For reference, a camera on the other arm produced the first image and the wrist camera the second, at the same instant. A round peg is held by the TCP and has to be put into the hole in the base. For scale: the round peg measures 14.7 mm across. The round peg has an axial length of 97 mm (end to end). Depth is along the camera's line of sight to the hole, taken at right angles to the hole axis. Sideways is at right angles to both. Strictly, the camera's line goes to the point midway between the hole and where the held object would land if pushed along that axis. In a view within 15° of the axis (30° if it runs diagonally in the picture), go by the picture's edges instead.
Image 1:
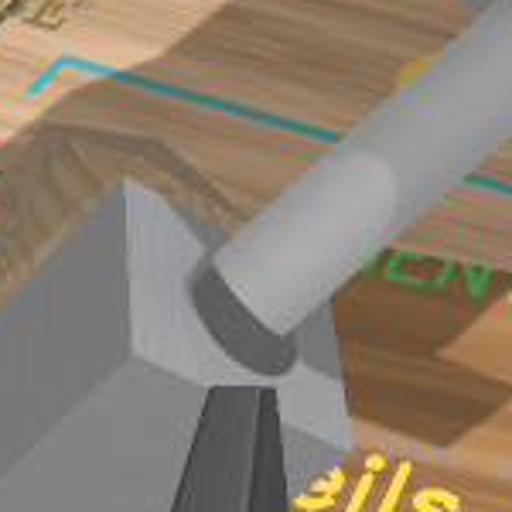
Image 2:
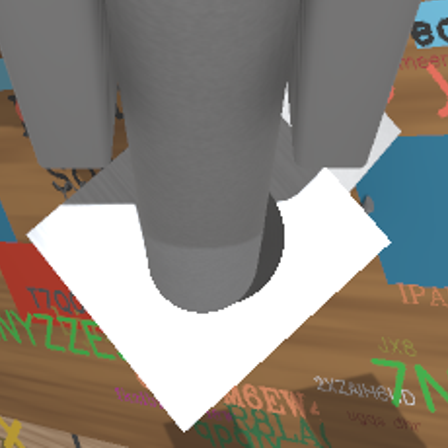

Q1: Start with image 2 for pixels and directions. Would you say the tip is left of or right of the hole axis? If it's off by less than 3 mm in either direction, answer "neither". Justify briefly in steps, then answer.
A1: Tip at x=202, y=256, hole at x=218, y=235
Gap along the axis ≈ 4.6 mm
Pushed straight in, it lands at x=201, y=253
Its miss has a component of 16.6 px left
Scale that way ≈ 7.25 px/mm
Offset = 16.6 / 7.25 = 2.3 mm
Answer: neither
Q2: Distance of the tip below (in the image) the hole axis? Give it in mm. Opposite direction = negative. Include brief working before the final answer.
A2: Tip at x=202, y=256, hole at x=218, y=235
Gap along the axis ≈ 4.6 mm
Pushed straight in, it lands at x=201, y=253
Its miss has a component of 18.0 px down in the image
Scale that way ≈ 7.51 px/mm
Offset = 18.0 / 7.51 = 2.4 mm
Answer: 2.4
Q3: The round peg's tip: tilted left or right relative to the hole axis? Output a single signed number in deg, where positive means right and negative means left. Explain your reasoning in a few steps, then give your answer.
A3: Tip at x=202, y=256
50 mm back along its center line: x=202, y=84
If it were straight, that would be at x=213, y=312
The difference has a component of 10.1 px left
At about 11.74 px/mm, that's 10.1 / 11.74 = 0.9 mm
Its rear end leans asin(0.9 / 50) = 1° that way, so its tip points right
Answer: 1
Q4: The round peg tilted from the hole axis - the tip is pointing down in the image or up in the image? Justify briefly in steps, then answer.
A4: Tip at x=202, y=256
50 mm back along its center line: x=202, y=84
If it were straight, that would be at x=213, y=312
The difference has a component of 226.5 px up in the image
At about 12.03 px/mm, that's 226.5 / 12.03 = 18.8 mm
Its rear end leans asin(18.8 / 50) = 22° that way, so its tip points down in the image
Answer: down
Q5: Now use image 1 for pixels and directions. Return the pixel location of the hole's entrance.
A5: x=246, y=321
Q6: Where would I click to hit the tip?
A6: x=248, y=295
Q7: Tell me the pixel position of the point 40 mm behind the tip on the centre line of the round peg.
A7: x=467, y=101
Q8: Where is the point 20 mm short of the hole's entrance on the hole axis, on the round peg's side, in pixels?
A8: x=339, y=237
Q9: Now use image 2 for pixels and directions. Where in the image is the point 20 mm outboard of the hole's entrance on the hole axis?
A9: x=224, y=247
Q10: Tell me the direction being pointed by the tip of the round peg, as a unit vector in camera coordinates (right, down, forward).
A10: [0.00, 0.55, 0.84]
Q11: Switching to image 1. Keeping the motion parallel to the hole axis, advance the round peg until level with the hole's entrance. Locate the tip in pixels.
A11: x=228, y=314
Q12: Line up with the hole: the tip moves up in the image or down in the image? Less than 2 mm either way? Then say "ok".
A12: down
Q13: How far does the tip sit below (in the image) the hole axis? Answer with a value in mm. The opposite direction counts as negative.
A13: -2.5
